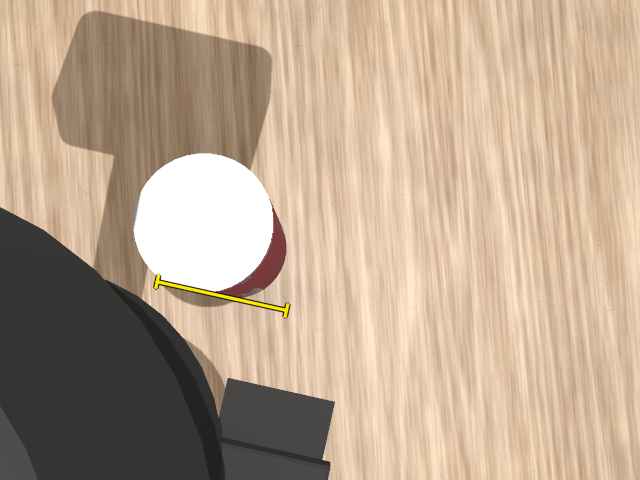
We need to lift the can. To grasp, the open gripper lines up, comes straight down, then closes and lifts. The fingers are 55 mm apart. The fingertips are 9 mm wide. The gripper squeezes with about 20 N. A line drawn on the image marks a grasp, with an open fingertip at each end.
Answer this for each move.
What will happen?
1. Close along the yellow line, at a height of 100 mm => A finger hits the can on the way in.
